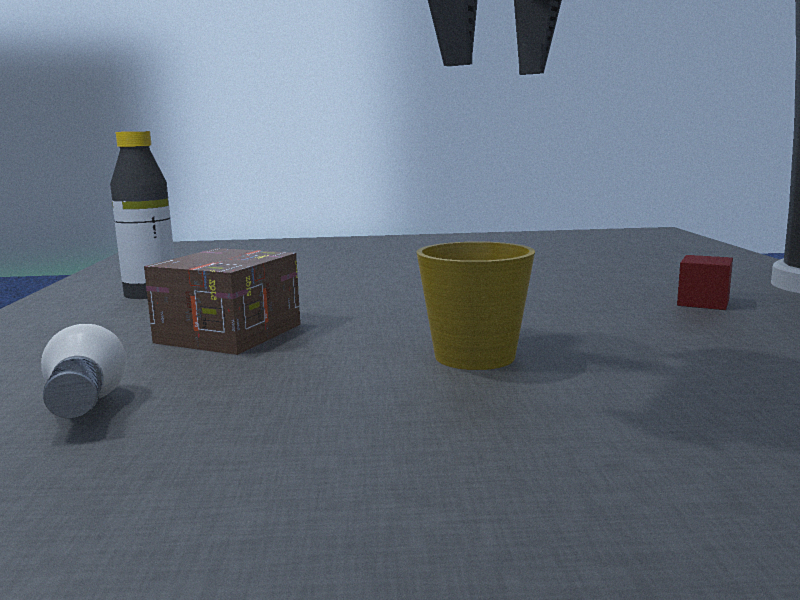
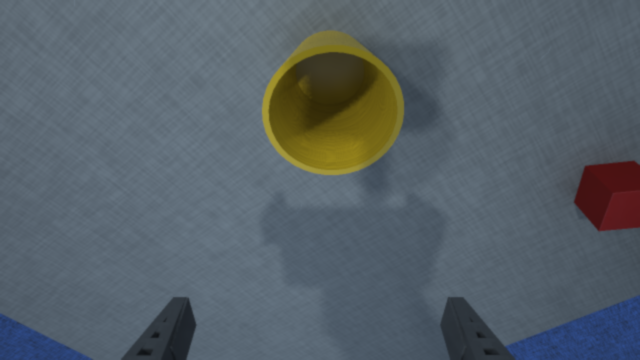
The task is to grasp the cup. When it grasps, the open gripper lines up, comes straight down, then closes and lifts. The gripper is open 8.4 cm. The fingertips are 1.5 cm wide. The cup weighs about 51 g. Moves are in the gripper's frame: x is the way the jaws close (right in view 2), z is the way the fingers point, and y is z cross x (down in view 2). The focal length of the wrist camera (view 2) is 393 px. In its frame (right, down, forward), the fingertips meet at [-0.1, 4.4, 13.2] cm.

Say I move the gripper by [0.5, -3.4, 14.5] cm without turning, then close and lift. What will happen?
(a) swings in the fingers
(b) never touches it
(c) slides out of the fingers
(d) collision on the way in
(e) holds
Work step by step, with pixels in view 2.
Open fingertips: [256, 65] and [399, 65]
Their height above the table: 3.5 cm
Way in: clear.
The fingers overlap it by 3.6 cm from their tips.
Width at the pads: 7.2 cm
Once gripped, the pads press on it about 15° from head-on.
Weight: about 51 g
Center of mass: [331, 89], 1.6 cm horizontally from the middle of where it's gripped
The pads can hold that.
Answer: e
